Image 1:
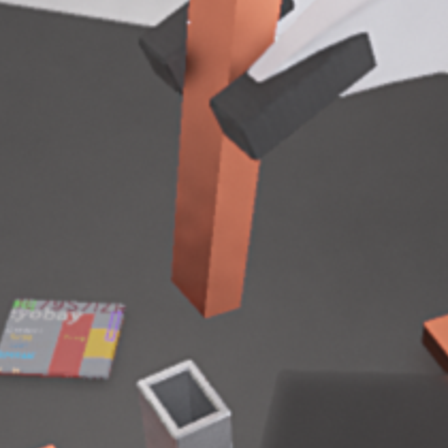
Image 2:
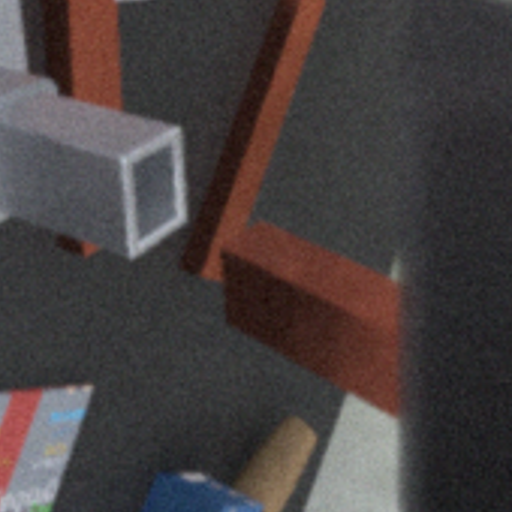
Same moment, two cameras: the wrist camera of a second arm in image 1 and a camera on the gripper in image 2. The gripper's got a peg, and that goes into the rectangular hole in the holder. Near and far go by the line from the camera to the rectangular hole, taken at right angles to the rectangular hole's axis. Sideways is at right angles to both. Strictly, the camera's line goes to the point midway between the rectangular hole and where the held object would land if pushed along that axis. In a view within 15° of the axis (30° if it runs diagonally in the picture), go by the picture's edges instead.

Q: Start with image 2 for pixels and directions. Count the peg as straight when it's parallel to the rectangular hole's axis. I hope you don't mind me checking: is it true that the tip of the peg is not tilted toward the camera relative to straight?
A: Yes
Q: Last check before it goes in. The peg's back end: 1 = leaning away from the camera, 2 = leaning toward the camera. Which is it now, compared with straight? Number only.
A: 2
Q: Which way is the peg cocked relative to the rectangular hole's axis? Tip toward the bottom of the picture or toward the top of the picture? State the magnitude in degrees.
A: 6 degrees up
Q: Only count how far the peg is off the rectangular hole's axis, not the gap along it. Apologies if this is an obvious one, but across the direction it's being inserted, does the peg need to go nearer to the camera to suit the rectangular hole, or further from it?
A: further
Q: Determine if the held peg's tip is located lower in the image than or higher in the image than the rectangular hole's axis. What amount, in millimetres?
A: 6 mm lower
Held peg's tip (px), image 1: (205, 293)
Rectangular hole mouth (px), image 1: (183, 396)
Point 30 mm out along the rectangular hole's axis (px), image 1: (169, 268)
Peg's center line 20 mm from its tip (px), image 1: (215, 190)
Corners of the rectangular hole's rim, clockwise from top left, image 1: (148, 383), (186, 367), (218, 409), (179, 427)
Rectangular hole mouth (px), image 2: (158, 192)
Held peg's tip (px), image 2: (243, 271)
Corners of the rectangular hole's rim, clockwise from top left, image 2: (134, 165), (174, 142), (179, 216), (141, 243)
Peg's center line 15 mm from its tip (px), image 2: (337, 319)
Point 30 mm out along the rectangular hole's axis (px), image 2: (343, 249)
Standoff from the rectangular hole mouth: 20 mm
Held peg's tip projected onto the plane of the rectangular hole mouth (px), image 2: (122, 230)
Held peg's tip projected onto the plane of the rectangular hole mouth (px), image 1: (210, 374)
